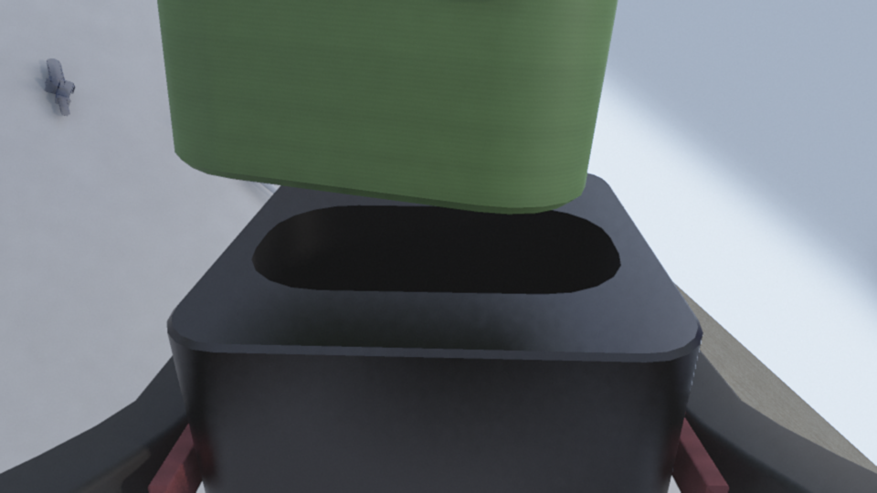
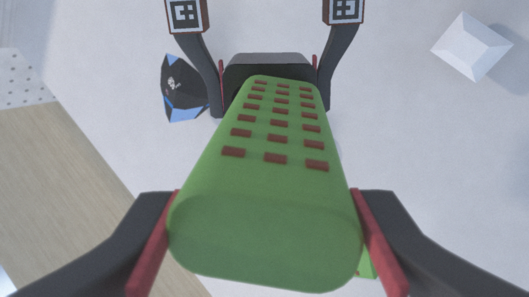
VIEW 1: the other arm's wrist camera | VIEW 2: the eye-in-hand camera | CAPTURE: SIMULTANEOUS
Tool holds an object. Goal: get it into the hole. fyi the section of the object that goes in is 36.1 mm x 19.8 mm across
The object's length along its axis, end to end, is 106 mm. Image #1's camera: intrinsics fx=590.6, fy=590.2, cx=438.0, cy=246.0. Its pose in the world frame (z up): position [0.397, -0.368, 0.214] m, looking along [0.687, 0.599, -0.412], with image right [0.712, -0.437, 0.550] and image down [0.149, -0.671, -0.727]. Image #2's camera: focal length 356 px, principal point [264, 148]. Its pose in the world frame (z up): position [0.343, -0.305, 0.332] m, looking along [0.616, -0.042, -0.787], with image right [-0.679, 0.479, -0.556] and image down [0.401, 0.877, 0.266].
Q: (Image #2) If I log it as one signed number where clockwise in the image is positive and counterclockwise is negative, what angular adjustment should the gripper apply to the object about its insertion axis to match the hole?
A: -9°
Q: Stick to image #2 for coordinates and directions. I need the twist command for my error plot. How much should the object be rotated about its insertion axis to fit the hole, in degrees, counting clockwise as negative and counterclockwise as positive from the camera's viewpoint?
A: 9°
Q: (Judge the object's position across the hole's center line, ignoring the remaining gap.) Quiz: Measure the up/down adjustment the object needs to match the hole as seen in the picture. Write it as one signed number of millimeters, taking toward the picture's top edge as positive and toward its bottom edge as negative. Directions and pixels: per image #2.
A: -5 mm
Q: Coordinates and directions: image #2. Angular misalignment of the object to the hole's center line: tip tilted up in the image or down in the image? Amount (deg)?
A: Up, 1 degree
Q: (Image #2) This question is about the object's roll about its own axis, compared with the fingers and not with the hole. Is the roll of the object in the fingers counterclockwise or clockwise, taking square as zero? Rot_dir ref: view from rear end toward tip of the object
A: Clockwise
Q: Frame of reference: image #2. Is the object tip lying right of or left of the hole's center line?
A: Right
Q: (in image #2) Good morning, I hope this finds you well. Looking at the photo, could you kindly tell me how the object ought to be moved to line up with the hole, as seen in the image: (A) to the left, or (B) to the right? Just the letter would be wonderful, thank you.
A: A
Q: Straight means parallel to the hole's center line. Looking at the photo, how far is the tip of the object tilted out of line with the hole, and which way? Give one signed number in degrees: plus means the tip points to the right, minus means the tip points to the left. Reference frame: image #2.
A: 4°
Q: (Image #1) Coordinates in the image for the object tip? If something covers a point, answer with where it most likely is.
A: [383, 164]
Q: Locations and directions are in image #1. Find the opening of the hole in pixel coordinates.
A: [436, 242]
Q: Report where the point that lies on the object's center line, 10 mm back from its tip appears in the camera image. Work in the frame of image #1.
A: [386, 50]
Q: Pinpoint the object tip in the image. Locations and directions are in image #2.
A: [280, 99]
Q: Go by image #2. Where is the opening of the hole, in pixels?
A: [270, 105]
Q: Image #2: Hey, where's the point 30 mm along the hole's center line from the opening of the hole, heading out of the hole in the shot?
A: [271, 123]
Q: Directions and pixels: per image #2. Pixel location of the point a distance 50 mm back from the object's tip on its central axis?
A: [275, 138]
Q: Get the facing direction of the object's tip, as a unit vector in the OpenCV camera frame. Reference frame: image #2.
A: [0.07, -0.38, 0.92]
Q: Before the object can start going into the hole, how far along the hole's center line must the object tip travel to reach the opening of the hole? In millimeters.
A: 10 mm
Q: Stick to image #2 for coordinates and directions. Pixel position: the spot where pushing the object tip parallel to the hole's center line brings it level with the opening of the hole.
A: [279, 94]
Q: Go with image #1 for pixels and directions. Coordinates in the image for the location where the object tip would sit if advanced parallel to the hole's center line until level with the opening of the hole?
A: [387, 263]
